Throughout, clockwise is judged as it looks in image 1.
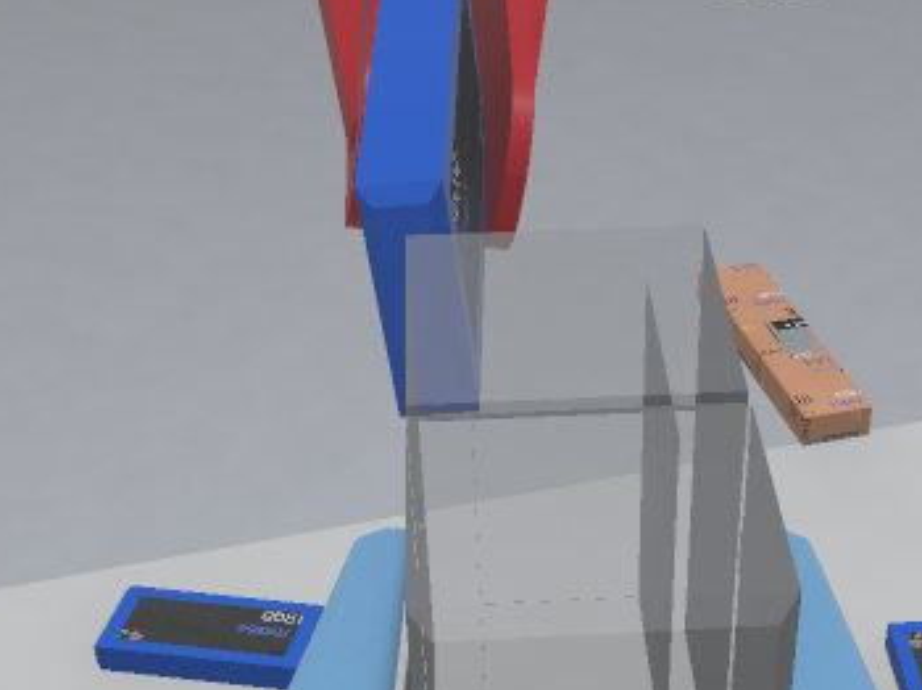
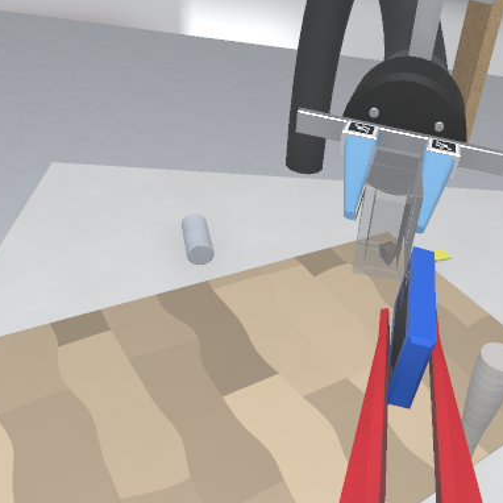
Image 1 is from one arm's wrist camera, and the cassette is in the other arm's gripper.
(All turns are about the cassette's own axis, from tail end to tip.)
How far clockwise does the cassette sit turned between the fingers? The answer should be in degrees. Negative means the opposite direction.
-17

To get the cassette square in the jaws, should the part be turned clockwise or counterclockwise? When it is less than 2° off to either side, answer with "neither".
clockwise
